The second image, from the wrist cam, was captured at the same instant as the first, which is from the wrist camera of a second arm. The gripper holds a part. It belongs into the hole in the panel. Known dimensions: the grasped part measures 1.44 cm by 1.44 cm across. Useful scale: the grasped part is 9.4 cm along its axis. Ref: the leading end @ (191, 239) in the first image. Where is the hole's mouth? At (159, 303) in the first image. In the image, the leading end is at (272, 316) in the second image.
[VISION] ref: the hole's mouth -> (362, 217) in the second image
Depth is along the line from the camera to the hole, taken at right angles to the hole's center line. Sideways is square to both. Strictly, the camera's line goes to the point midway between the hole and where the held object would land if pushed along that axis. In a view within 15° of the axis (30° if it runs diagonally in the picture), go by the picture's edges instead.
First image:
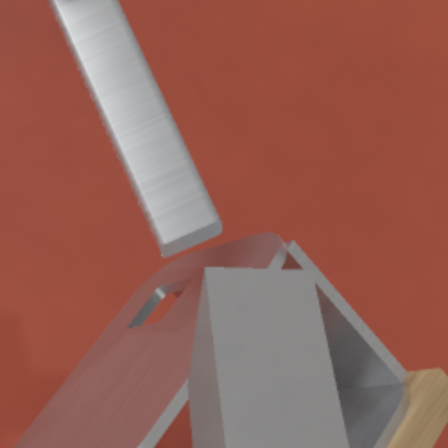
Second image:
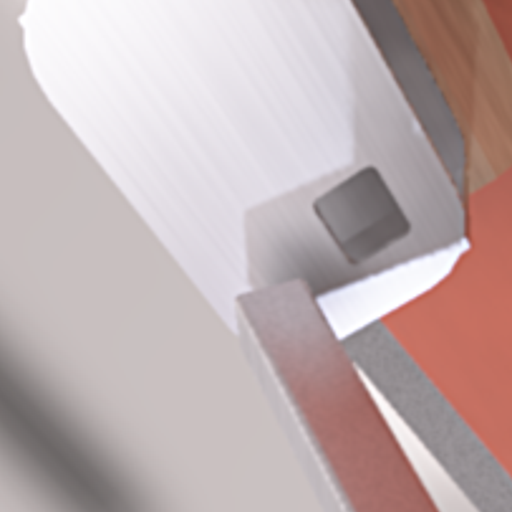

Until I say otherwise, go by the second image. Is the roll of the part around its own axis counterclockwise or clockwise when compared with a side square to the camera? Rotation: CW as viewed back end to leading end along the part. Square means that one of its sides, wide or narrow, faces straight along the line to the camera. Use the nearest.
Clockwise
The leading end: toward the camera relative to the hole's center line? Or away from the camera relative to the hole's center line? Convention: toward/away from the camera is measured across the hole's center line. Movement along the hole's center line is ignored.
Away
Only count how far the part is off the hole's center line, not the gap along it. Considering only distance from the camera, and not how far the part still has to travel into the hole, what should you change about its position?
Move it closer to the camera
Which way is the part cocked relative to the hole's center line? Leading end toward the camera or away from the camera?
Toward
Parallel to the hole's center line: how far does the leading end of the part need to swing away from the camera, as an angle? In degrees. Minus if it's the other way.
7.4
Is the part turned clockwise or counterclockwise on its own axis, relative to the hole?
Clockwise
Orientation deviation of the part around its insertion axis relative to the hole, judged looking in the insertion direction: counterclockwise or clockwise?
clockwise
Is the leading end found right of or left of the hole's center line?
Left
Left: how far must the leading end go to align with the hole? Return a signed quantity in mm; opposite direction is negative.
-10
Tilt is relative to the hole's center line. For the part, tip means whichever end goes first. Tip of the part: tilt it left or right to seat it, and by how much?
Right by 32.8°
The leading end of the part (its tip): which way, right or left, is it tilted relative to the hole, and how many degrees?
Left, 32.8°
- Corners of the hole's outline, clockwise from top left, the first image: (158, 286), (193, 277), (160, 321), (125, 328)
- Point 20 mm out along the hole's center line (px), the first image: (103, 242)
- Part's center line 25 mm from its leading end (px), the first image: (145, 139)
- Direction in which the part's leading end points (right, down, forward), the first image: [0.37, 0.89, -0.26]
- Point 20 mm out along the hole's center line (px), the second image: (352, 257)
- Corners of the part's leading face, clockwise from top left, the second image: (233, 295), (306, 277), (309, 334), (241, 353)
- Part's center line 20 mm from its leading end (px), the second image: (312, 388)
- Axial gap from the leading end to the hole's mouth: 12 mm
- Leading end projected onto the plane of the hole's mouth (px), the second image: (282, 290)
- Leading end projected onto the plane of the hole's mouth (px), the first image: (225, 278)
